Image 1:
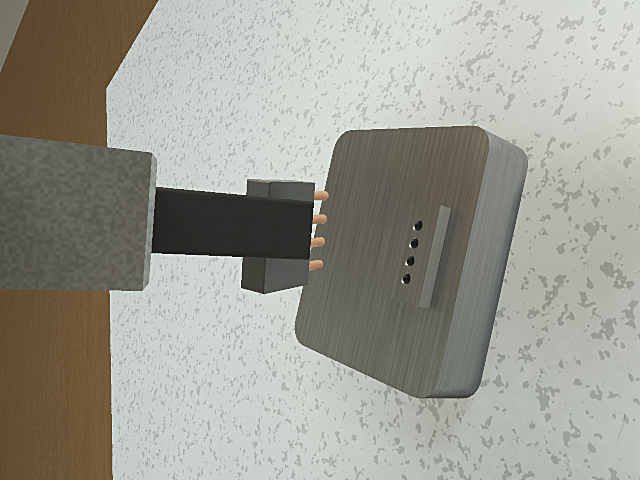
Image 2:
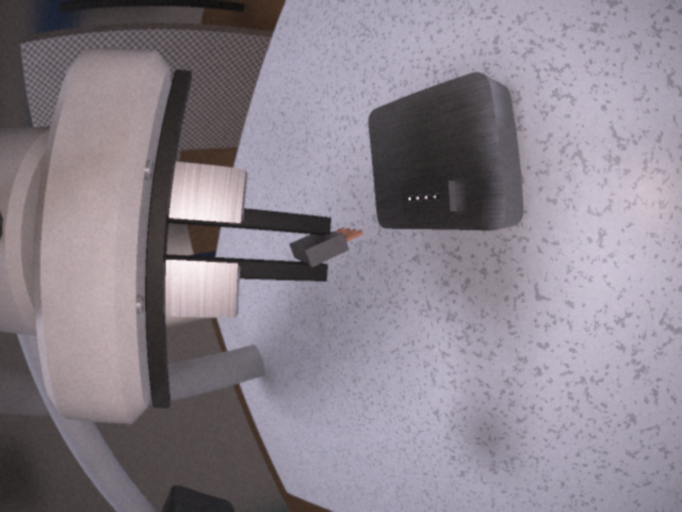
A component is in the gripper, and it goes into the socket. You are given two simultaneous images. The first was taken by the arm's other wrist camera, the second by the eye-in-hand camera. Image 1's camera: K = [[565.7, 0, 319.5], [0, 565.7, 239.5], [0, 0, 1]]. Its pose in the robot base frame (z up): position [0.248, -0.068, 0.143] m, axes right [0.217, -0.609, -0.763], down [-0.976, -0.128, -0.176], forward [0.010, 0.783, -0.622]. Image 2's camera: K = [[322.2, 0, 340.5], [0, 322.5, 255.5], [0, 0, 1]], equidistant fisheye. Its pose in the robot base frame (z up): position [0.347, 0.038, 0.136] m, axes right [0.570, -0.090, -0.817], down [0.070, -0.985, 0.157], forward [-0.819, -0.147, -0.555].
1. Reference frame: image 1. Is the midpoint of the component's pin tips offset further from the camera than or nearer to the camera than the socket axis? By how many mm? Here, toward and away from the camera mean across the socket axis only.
nearer, 10.3 mm
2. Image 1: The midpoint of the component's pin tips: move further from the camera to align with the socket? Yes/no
yes
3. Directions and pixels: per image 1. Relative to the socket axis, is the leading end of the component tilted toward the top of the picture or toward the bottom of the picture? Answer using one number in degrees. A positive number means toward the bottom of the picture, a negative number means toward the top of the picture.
-11
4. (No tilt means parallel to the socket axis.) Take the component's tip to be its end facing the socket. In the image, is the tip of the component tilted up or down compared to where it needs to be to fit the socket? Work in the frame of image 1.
up
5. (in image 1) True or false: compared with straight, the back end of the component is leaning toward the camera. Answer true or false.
true
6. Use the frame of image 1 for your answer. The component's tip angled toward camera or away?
away
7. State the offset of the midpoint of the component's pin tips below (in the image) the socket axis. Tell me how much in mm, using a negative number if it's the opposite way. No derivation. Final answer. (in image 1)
0.0
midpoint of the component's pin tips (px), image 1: (322, 230)
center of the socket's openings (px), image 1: (411, 252)
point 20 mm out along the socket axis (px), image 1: (360, 239)
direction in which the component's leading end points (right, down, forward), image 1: [0.59, -0.07, 0.80]
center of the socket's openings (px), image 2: (424, 197)
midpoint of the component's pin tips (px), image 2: (352, 230)
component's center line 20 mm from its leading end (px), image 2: (303, 252)
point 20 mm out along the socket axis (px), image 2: (392, 199)
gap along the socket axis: 41.3 mm
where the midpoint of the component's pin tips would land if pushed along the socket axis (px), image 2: (425, 220)
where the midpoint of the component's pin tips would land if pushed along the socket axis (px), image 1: (440, 259)
